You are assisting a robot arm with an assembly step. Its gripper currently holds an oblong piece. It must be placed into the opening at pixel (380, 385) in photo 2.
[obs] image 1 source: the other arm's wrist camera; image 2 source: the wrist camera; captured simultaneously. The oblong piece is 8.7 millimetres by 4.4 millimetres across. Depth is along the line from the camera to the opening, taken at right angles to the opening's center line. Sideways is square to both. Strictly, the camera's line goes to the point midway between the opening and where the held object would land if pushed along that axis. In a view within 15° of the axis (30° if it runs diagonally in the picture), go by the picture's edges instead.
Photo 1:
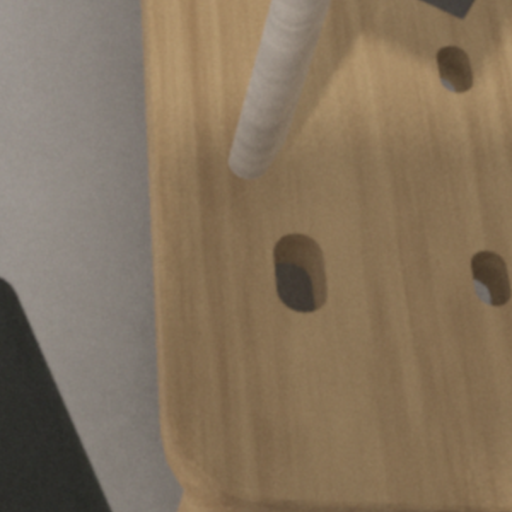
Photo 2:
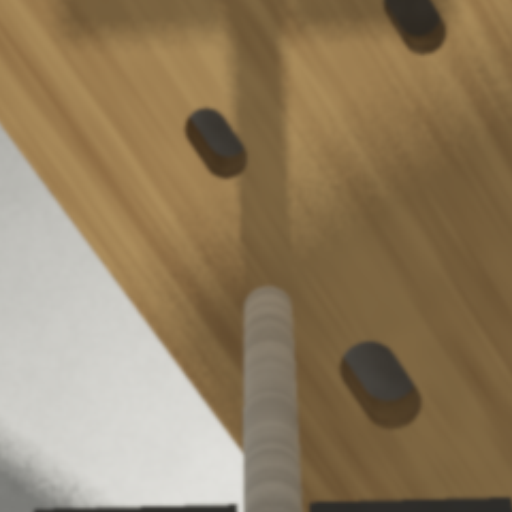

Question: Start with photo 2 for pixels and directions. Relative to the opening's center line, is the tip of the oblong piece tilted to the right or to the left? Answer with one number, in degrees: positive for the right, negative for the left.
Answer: -1
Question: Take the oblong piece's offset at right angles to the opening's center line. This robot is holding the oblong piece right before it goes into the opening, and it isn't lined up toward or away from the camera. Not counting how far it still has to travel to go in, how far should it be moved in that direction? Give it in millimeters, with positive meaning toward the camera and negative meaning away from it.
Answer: -8.6 mm
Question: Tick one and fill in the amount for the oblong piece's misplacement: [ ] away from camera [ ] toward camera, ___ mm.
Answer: Toward camera, 8.6 mm
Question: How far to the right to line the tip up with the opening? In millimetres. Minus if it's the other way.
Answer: 10.2
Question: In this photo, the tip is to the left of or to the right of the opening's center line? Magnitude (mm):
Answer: 10.2 mm left
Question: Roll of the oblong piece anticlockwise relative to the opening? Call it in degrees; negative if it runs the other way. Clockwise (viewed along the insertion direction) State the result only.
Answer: -31
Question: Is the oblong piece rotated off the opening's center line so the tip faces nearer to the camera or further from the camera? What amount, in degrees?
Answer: 3 degrees nearer
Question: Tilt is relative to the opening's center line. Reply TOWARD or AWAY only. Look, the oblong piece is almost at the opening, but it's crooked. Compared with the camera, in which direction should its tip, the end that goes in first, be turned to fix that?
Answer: AWAY
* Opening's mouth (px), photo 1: [300, 272]
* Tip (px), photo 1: [257, 147]
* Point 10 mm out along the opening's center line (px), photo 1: [317, 226]
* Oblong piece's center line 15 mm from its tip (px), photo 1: [279, 75]
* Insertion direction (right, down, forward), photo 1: [0.01, 0.56, 0.83]
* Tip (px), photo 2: [268, 330]
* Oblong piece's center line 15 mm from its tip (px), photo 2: [270, 407]
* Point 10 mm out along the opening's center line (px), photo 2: [386, 431]
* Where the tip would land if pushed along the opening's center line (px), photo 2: [269, 307]
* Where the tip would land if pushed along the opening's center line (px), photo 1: [250, 174]
